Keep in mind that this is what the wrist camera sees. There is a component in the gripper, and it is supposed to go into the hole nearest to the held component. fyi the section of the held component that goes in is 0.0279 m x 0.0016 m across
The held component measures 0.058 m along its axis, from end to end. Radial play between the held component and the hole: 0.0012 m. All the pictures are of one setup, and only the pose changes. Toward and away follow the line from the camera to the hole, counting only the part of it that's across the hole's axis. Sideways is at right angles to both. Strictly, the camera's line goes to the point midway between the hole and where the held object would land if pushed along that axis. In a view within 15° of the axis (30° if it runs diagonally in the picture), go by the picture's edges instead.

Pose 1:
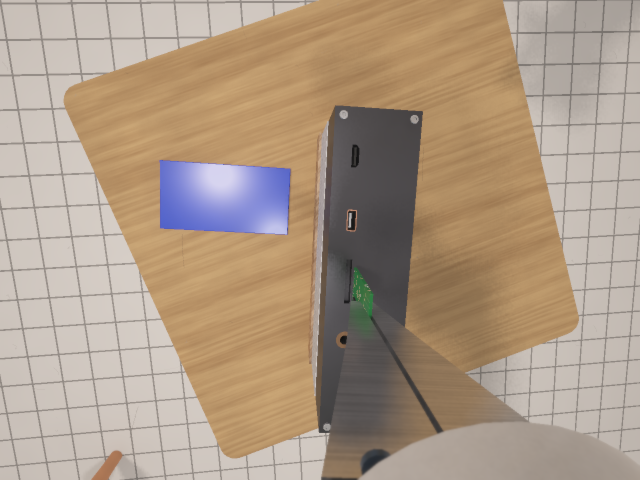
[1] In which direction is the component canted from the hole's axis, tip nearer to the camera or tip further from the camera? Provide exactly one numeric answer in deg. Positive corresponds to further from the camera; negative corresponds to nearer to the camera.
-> 2.0

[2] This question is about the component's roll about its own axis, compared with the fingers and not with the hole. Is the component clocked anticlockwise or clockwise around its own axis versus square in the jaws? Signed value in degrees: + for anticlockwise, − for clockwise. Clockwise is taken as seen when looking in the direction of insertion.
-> 0.0

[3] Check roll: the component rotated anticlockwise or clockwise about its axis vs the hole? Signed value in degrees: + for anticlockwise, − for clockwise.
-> -0.4

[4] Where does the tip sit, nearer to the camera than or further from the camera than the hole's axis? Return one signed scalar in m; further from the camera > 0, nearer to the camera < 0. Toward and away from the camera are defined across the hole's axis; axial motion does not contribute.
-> 0.0026

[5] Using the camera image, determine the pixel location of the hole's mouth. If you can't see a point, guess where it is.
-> (348, 281)

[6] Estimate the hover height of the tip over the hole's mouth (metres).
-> 0.0110 m

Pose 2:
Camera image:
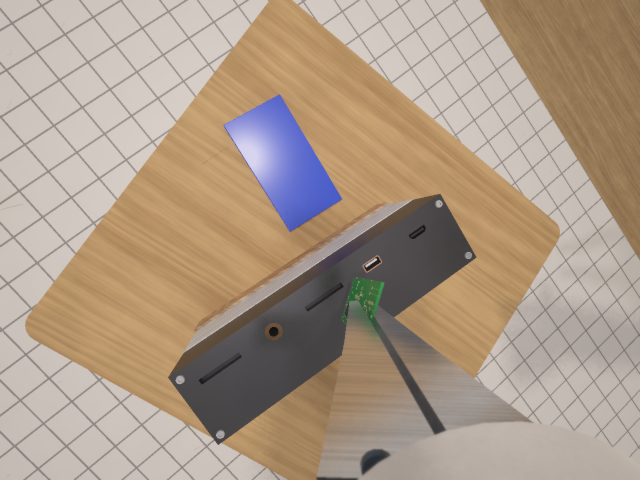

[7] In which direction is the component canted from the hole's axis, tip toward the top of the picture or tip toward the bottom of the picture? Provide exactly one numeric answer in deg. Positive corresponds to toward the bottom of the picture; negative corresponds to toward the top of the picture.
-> 5.6

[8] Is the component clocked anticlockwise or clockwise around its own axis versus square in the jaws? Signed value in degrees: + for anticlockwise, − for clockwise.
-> -15.0

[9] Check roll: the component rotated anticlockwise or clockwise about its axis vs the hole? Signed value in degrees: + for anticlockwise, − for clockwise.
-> 38.7

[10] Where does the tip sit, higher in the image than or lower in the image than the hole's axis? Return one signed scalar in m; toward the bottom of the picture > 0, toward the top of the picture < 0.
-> -0.0022

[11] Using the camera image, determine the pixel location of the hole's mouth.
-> (324, 296)

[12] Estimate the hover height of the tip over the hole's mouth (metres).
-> 0.0190 m

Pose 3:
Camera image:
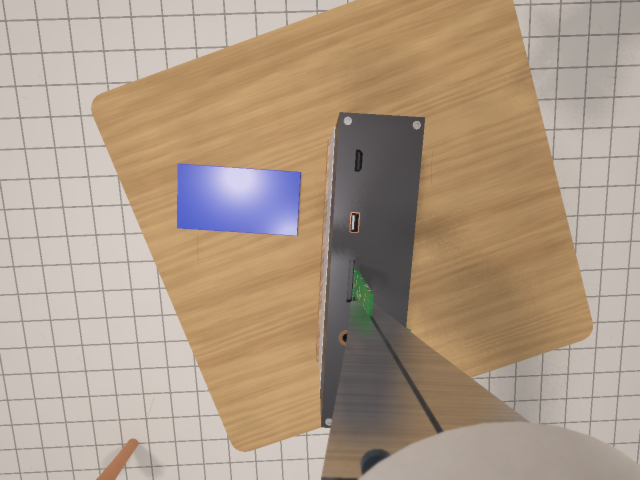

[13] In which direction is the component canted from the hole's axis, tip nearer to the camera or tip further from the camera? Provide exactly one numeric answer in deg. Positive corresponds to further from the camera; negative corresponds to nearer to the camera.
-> 0.0

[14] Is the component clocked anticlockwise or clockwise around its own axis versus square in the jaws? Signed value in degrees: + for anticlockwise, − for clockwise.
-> 0.0

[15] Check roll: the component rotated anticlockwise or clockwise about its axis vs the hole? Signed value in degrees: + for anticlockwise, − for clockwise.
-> 0.0

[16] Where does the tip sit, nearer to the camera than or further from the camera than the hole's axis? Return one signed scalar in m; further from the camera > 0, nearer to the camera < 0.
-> 0.0000

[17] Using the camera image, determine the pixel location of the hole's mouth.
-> (350, 281)

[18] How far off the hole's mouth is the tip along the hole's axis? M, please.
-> Hard to tell at this size: about 0.0080 to 0.0310 m. A closer look would settle it.

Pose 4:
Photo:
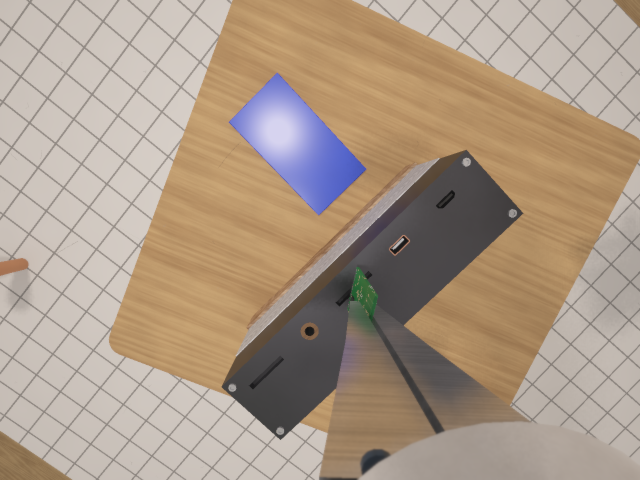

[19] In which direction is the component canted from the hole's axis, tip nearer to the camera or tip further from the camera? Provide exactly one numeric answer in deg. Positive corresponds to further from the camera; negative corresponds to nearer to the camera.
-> -1.4

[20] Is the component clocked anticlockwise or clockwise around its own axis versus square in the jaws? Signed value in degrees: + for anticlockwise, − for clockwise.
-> -8.4

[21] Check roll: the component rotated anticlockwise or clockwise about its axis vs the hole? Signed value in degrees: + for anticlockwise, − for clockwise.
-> 33.9

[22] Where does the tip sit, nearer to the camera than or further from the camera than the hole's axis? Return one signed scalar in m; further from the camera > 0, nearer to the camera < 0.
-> -0.0026

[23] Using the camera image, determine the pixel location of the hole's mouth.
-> (353, 288)

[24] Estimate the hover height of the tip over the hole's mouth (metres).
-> 0.0061 m

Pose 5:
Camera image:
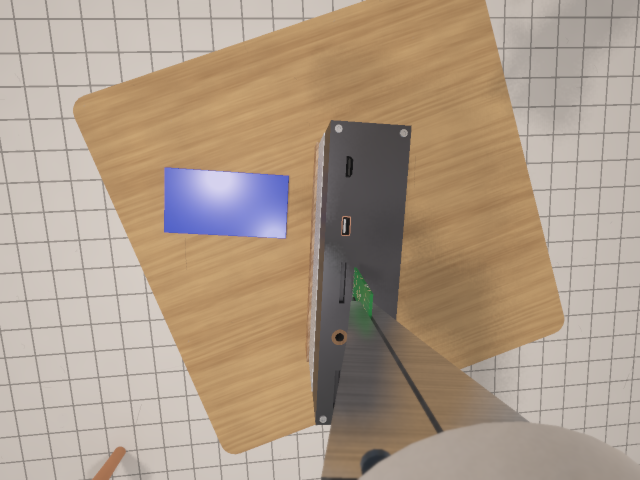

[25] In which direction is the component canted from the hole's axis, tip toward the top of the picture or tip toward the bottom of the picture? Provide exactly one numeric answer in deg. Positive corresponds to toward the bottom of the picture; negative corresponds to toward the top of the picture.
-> 0.0

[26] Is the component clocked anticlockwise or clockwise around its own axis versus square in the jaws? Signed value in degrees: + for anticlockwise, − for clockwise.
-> 0.0

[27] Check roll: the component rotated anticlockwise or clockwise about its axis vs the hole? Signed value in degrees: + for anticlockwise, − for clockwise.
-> -0.3

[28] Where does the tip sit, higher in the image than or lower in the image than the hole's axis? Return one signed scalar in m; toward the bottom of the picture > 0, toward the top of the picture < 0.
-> -0.0031

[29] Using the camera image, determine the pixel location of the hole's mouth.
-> (342, 282)

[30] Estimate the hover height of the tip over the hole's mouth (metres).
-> 0.0269 m
